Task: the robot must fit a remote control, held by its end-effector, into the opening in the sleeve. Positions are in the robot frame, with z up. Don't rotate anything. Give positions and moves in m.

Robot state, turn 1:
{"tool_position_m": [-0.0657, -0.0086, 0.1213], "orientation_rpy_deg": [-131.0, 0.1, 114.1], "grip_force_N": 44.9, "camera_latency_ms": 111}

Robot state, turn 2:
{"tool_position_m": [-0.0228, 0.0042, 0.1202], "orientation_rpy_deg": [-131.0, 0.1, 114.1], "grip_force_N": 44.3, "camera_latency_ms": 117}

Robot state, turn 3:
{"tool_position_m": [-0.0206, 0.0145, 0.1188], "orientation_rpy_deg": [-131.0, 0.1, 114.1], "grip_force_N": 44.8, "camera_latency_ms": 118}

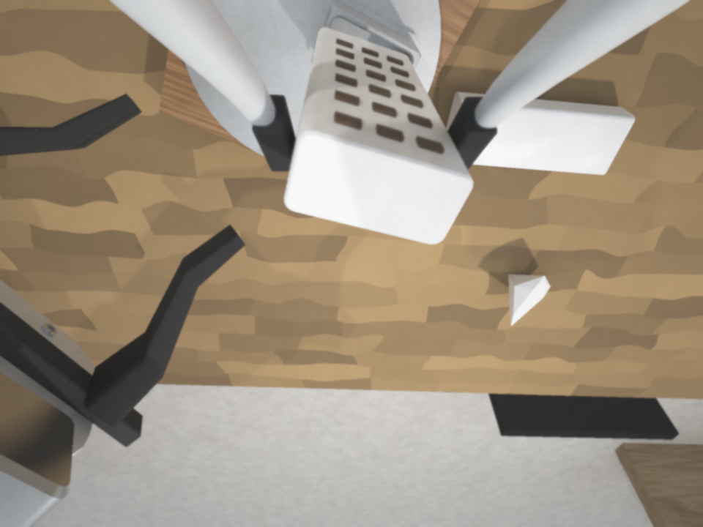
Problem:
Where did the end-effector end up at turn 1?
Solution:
[-0.0657, -0.0086, 0.1213]
